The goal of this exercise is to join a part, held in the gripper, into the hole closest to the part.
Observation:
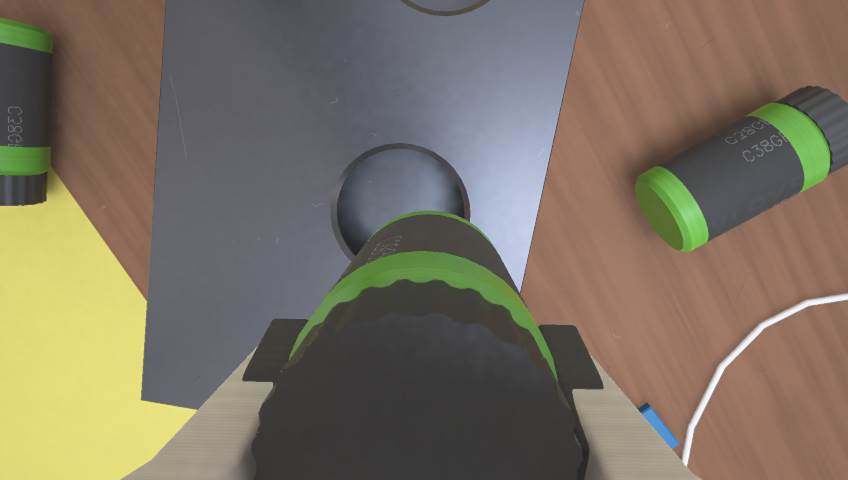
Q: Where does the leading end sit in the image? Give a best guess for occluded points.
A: [429, 283]

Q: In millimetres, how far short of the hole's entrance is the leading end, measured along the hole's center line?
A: Hard to tell when looking along the axis: roughly 47 to 65 mm. A look from the side would settle it.

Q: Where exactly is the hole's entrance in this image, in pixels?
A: [400, 214]

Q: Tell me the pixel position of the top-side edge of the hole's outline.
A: [399, 148]

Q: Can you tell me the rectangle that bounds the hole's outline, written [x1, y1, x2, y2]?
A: [335, 148, 464, 276]

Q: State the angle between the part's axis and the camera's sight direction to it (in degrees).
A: 16°

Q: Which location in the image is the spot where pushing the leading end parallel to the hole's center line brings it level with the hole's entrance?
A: [431, 241]

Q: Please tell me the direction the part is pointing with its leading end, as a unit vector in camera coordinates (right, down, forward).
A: [0.03, -0.19, 0.98]

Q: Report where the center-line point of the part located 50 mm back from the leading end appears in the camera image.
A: [421, 380]

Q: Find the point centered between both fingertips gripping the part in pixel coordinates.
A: [423, 345]

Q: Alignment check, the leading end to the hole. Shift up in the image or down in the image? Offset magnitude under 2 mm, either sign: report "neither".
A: Up

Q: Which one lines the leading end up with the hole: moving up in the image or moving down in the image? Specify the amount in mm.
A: Up, 9 mm

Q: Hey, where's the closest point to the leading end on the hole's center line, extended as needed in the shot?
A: [384, 245]
